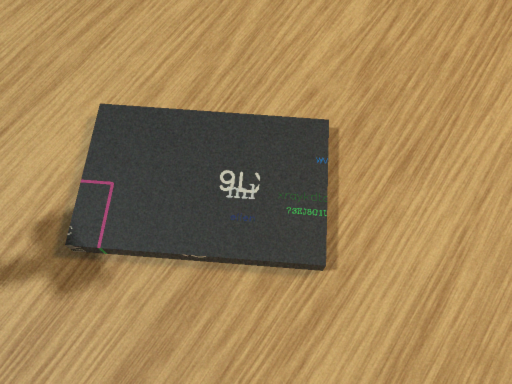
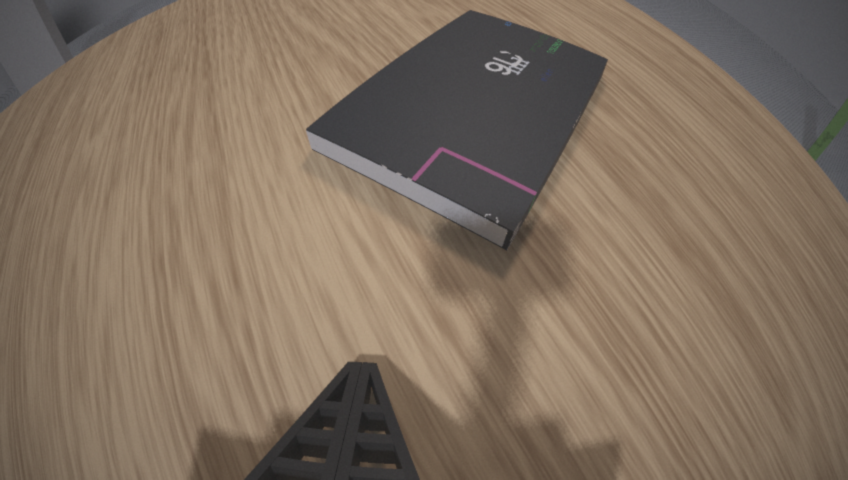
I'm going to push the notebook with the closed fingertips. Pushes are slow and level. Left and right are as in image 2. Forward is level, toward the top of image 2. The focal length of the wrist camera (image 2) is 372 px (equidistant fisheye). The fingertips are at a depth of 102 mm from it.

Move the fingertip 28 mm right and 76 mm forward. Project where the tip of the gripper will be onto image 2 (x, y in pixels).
(451, 169)

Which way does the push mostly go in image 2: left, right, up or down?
up

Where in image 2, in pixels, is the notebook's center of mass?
(484, 89)

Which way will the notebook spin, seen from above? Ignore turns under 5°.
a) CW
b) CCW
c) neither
c
